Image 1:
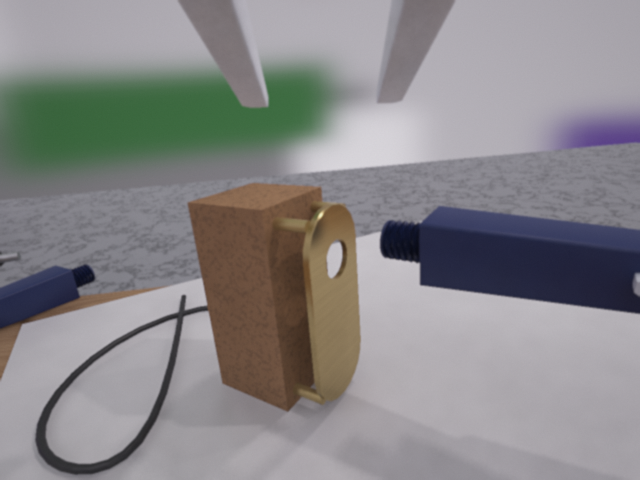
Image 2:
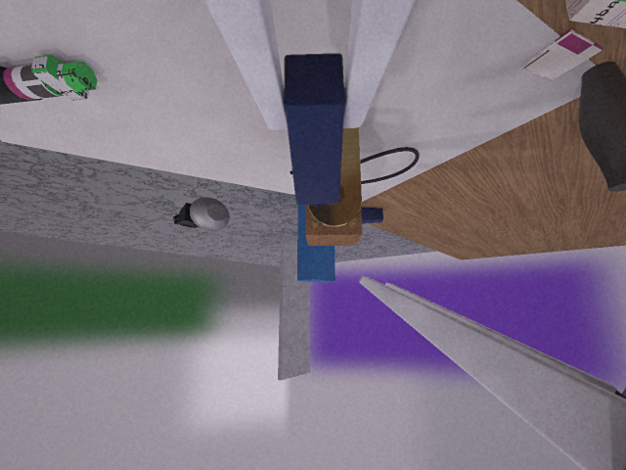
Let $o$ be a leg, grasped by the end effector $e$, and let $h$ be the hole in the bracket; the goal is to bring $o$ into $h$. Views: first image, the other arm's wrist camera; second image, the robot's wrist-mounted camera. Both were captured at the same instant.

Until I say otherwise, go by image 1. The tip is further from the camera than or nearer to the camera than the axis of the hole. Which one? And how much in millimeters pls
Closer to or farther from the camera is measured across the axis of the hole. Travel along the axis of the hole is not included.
further, 6.3 mm

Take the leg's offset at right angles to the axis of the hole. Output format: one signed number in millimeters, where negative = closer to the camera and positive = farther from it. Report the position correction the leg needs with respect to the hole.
-6.3
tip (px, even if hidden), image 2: (317, 194)
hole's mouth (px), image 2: (332, 193)
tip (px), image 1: (387, 239)
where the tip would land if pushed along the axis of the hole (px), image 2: (317, 203)
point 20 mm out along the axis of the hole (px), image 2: (333, 181)
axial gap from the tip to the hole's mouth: 17.6 mm
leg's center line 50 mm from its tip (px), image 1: (527, 256)
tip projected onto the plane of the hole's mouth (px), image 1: (348, 234)
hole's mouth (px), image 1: (337, 259)
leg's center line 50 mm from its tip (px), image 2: (316, 156)
